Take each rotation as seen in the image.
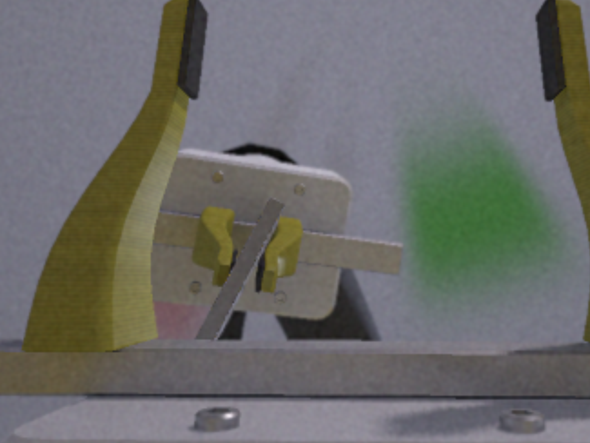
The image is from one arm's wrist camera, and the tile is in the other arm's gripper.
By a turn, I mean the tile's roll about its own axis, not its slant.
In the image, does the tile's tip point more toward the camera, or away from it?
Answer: Toward
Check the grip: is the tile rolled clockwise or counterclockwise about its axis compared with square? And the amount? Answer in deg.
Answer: Clockwise, 19°
